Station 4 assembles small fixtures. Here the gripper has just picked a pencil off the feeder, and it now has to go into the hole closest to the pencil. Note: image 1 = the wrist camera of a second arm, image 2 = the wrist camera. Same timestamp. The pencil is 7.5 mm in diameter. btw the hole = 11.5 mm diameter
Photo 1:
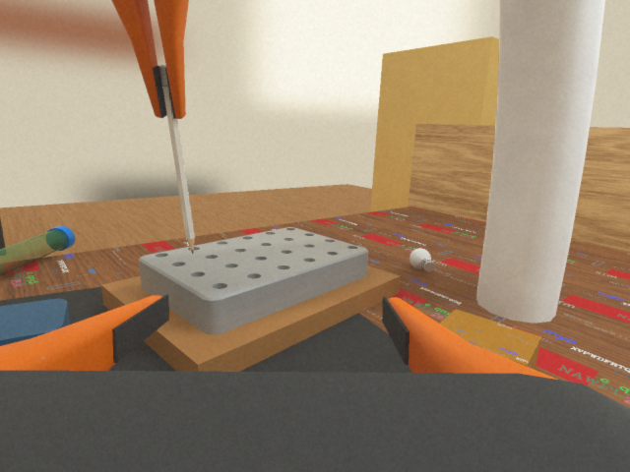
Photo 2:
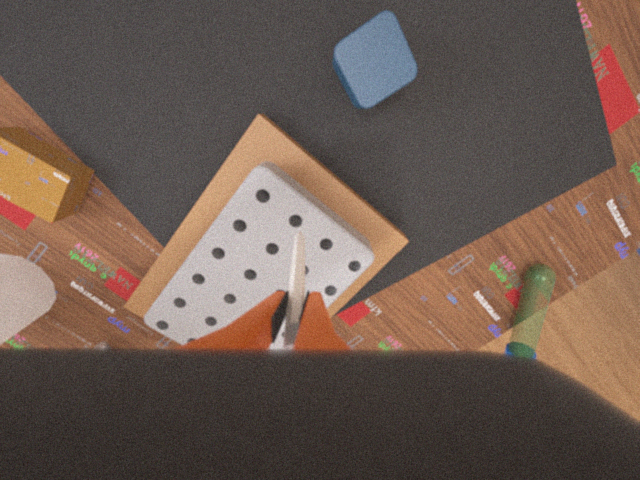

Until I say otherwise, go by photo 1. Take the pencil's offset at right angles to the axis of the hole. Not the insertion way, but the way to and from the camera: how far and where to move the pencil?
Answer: 4.7 mm closer to the camera
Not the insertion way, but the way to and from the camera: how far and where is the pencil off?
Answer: 4.7 mm too far from the camera
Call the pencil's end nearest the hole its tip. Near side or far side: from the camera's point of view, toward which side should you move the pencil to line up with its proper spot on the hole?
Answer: Near side
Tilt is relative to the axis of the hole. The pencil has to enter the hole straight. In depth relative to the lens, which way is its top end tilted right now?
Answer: Toward the lens
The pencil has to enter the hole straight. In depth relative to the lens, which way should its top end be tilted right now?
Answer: Away from the lens
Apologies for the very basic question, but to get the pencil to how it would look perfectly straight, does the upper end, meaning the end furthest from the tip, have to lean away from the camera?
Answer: Yes
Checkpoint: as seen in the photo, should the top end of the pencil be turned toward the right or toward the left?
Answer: right
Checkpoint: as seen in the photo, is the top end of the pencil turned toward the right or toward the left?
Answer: left
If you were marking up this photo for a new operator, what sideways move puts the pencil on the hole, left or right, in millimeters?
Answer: Right, 3.4 mm
